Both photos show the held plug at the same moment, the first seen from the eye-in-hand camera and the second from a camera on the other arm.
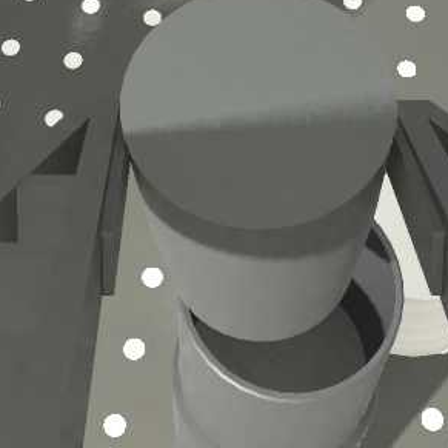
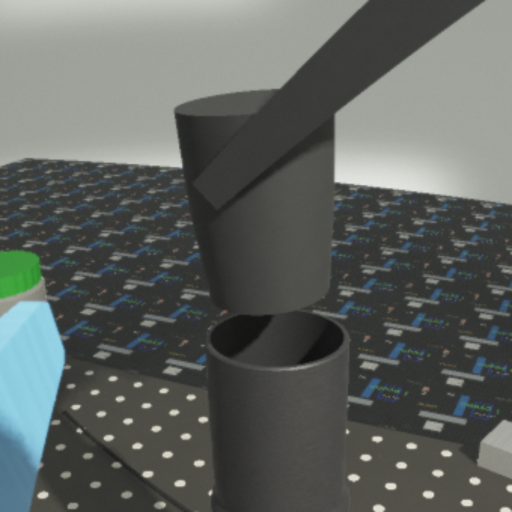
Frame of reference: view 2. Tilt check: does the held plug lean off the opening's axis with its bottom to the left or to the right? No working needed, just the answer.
Right
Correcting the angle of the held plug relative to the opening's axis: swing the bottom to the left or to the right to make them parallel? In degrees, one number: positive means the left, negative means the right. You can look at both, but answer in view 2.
4.3
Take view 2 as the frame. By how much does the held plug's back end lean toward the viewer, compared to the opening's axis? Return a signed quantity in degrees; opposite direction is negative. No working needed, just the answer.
1.8
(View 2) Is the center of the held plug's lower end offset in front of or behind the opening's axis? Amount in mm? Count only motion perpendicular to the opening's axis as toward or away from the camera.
5 mm in front
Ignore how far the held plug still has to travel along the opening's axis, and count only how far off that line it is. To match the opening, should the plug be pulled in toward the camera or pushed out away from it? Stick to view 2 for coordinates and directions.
Pushed out
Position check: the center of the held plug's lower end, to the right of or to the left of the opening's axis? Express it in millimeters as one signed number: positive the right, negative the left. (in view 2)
-2
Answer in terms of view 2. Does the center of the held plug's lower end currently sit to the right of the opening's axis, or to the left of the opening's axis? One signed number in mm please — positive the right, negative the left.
-2
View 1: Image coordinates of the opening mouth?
(290, 284)
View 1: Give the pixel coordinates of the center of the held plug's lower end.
(260, 249)
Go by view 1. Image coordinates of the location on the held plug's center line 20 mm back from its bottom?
(259, 186)
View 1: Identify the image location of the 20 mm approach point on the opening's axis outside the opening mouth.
(299, 237)
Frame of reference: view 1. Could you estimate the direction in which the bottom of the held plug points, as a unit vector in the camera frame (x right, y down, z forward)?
[0.05, 0.63, 0.77]
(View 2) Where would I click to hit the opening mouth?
(277, 335)
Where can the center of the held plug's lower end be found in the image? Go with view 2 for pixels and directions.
(269, 289)
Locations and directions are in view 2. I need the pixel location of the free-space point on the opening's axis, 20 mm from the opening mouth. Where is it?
(276, 256)
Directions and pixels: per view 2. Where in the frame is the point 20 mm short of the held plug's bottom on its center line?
(262, 204)
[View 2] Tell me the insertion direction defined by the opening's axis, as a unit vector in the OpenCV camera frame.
[-0.04, 0.90, 0.44]
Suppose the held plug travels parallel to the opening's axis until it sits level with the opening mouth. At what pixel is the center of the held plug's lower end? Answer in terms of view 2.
(270, 344)
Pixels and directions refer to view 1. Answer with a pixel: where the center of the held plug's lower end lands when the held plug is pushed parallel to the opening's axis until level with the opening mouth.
(257, 281)
